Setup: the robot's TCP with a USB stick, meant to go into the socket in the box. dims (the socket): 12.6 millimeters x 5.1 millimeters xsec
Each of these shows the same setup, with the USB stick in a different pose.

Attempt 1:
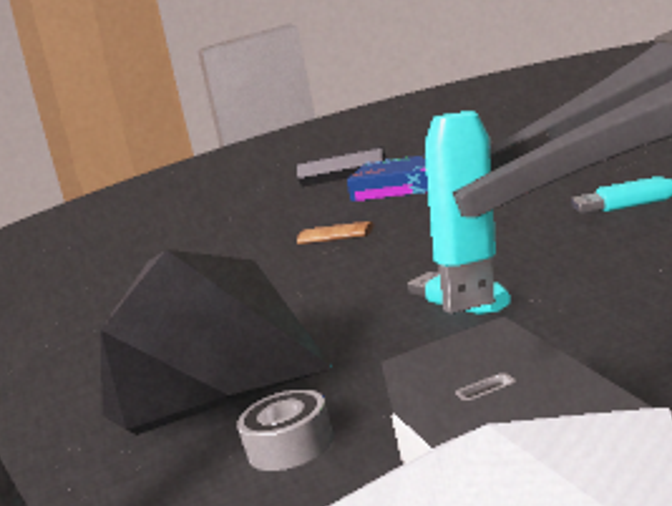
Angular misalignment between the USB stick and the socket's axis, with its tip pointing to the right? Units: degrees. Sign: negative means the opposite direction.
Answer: -5
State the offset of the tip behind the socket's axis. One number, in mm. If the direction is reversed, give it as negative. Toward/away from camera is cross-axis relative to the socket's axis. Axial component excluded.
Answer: -4.3
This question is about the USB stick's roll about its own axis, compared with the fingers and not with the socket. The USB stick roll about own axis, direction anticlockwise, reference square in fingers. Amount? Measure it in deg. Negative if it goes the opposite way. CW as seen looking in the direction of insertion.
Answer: 2
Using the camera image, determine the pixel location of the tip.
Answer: (469, 306)

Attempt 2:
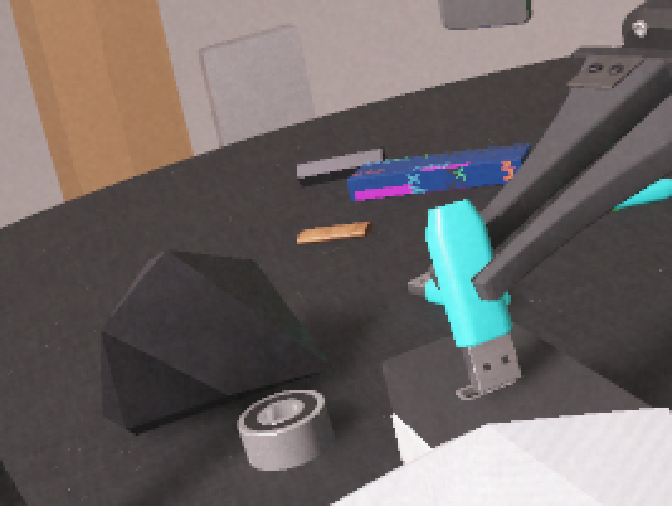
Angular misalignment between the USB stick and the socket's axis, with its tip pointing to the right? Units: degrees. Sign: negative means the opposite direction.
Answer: 5
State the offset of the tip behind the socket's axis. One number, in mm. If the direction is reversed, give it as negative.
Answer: -3.8
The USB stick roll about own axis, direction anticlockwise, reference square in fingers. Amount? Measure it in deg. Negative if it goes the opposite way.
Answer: -13
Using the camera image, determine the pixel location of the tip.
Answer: (498, 384)

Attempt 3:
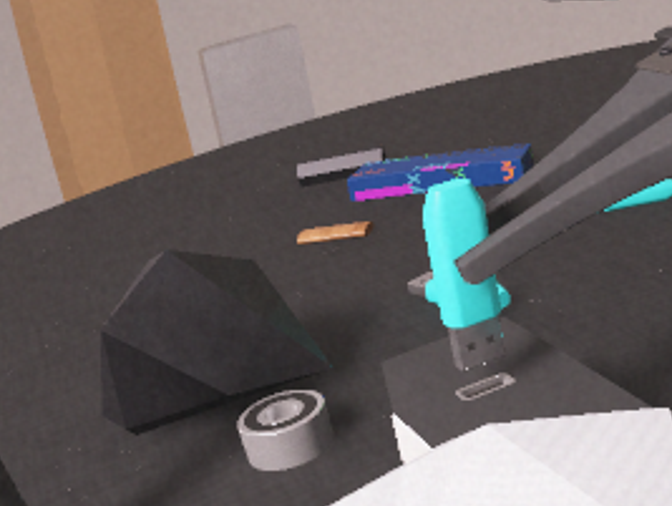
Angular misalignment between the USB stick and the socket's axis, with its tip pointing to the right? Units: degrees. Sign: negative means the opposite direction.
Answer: 0
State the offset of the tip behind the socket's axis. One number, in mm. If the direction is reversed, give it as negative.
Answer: 0.0
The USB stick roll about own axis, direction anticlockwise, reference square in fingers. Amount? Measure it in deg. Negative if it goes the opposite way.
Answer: 0
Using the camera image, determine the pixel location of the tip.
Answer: (480, 361)

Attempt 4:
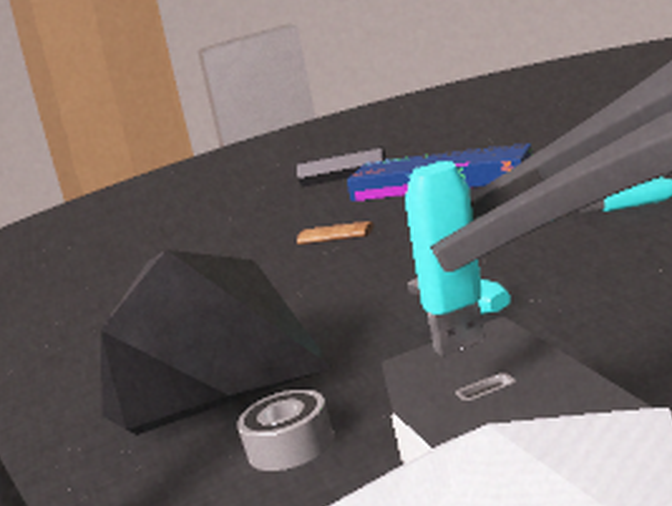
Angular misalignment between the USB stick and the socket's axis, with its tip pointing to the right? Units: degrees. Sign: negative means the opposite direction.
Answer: -2
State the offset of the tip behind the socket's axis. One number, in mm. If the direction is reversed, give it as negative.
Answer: -1.9
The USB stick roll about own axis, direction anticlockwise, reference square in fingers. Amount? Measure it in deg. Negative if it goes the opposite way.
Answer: 15
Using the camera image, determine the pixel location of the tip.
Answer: (459, 345)
